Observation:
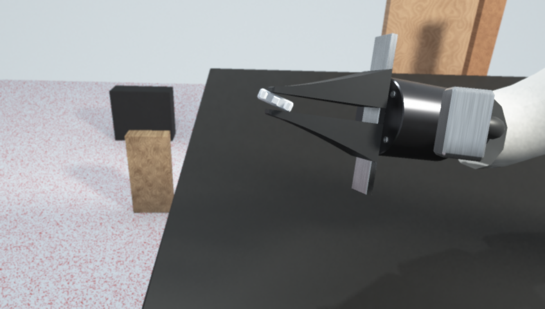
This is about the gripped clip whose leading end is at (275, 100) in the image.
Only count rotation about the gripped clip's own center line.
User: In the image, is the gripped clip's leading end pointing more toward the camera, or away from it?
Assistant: toward
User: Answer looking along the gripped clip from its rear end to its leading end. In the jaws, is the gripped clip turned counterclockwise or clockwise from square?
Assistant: counterclockwise
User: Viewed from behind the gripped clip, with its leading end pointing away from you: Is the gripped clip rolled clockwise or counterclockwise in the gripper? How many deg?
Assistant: counterclockwise, 17°
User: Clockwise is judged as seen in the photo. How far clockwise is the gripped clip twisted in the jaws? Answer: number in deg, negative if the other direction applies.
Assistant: 17
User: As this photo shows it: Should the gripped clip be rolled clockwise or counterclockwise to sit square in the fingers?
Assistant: counterclockwise
